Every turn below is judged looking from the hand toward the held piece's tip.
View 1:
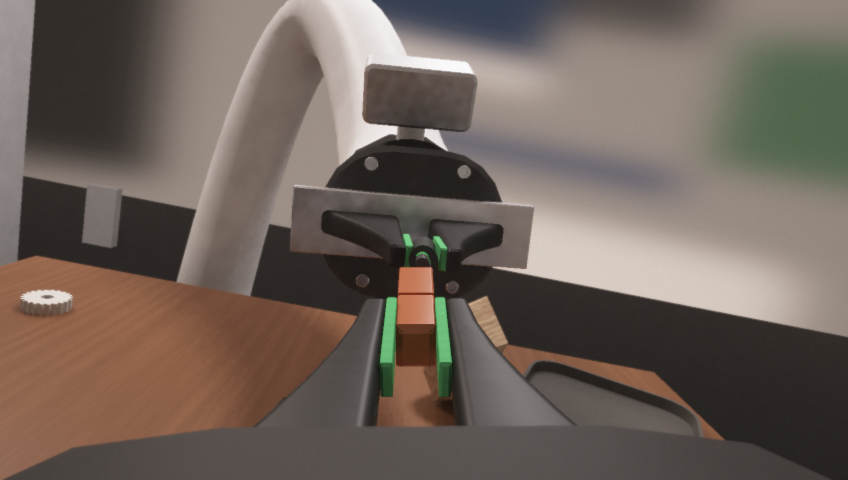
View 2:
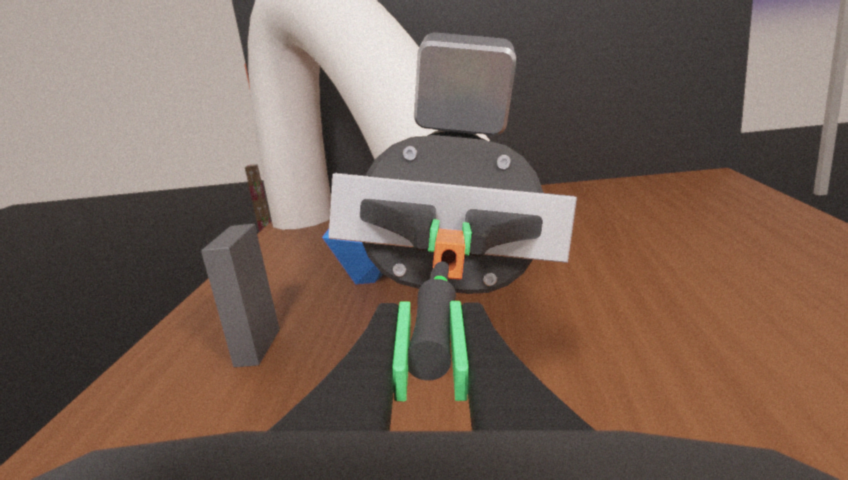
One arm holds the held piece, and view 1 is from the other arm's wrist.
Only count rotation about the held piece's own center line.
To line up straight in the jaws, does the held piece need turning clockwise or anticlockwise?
anticlockwise
